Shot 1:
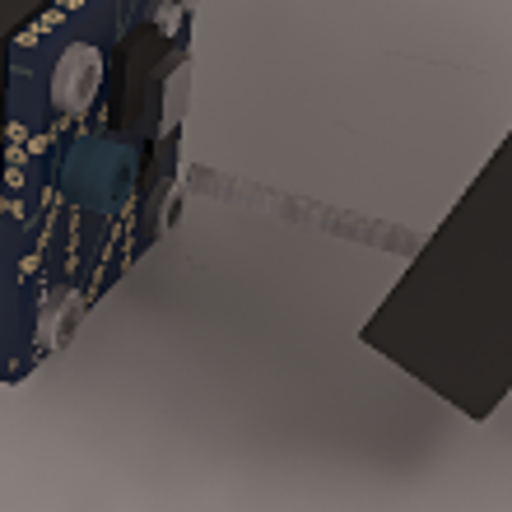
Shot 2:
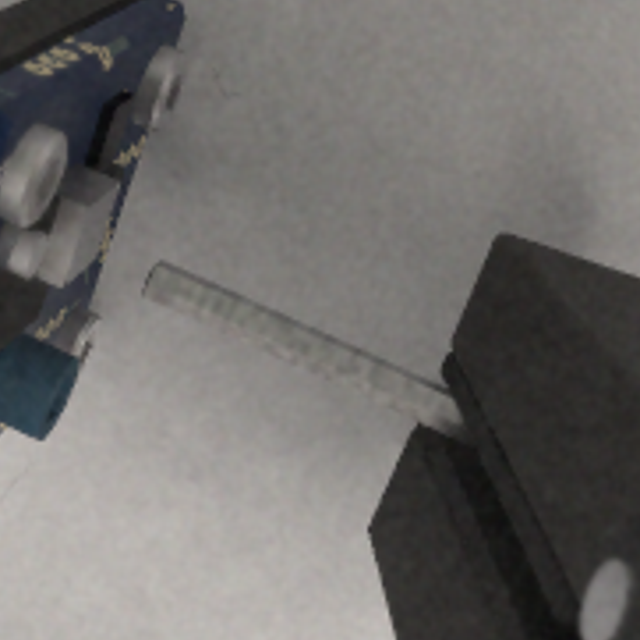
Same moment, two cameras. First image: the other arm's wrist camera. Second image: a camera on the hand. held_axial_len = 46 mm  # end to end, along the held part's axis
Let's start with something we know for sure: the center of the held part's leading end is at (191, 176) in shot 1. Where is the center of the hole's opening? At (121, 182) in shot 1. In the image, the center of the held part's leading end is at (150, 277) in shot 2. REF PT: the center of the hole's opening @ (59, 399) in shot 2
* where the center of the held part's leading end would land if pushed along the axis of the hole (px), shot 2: (118, 262)
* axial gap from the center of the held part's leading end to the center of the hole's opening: 0.003 m
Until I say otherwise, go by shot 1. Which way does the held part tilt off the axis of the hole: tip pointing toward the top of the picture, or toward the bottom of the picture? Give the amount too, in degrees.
0 degrees
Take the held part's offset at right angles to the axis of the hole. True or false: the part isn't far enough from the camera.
False
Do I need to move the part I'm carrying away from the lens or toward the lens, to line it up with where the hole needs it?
I need to move it toward the lens.
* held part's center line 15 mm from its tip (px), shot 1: (342, 222)
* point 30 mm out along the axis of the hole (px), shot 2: (430, 573)
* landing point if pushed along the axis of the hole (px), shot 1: (165, 169)
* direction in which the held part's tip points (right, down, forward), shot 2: [-0.87, -0.40, 0.28]
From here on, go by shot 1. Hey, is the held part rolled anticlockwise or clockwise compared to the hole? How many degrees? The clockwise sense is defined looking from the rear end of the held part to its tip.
Can't tell exactly from this view: somewhere between 27 degrees clockwise and 6 degrees anticlockwise. A closer look or another angle would help.
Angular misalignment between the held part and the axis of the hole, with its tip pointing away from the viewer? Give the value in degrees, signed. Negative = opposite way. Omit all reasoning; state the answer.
0
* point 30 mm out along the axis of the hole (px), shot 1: (441, 281)
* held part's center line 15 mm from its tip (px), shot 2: (338, 362)
